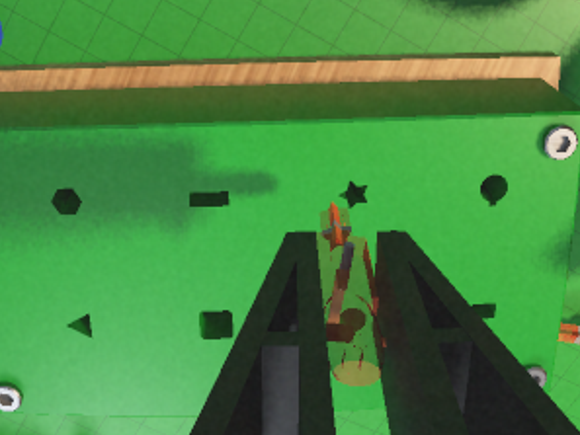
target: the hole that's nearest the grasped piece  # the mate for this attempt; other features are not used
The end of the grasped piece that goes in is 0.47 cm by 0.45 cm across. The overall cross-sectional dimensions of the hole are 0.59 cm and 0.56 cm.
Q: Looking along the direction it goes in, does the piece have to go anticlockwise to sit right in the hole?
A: Yes

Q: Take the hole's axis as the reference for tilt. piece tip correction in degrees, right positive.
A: -2

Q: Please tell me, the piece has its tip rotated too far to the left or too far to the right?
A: Too far to the right.

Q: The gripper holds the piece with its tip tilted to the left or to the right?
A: The tip is tilted to the right.

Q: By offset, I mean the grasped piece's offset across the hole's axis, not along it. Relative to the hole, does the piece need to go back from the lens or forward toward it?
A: Back from the lens, 4.2 mm.

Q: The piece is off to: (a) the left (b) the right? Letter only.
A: a

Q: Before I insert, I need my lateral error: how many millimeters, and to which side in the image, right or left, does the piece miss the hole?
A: 4.4 mm, left

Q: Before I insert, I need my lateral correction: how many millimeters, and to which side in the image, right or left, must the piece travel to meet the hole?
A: 4.4 mm, right
